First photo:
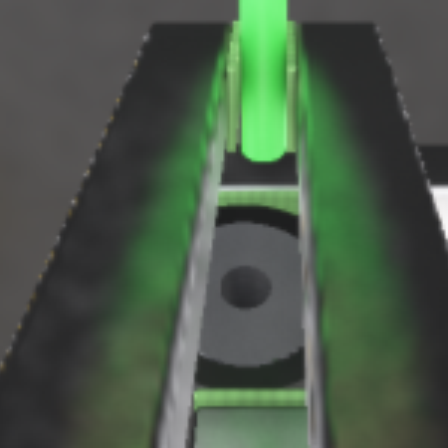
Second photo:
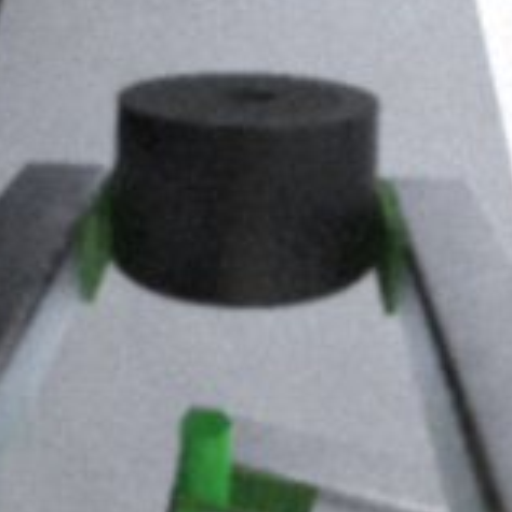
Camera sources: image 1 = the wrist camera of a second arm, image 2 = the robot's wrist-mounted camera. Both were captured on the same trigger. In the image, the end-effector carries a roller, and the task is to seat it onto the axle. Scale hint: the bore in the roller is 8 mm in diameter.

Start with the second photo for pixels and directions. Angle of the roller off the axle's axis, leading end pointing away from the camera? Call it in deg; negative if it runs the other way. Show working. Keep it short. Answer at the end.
If it were straight, the roller would be seen about 67° from end-on
It's seen about 70° from end-on
Its rear end leans 70 - 67 = 3° farther from the camera, so its leading end points closer to the camera
Answer: -3

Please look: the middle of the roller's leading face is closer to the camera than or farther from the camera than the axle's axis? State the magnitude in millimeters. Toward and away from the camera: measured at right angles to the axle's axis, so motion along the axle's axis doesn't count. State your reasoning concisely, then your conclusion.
The second photo: leading end at (243, 255), axle at (205, 422)
The first photo: leading end at (245, 286), axle at (263, 146)
Let g be the gap along the axis, d the offset away from the second photo's camera, and s the offset to the right in the second photo
s ≈ 4.1 mm
In the second photo it looks 19.9 mm out along the axis: 0.86 g + 0.51 d - 0.01 s = 19.9
In the first photo it looks -3.0 mm across the axis (right is positive): -1.0 d - 0.06 s = -3.0
Solving: g = 21.6 mm, d = 2.8 mm
Answer: 2.8 mm farther
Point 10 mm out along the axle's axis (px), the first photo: (264, 202)
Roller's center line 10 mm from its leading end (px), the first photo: (242, 340)
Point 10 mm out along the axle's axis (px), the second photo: (209, 348)
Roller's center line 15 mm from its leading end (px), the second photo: (247, 146)
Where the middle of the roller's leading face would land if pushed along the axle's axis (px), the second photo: (236, 411)
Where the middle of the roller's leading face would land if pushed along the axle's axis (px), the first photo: (244, 164)
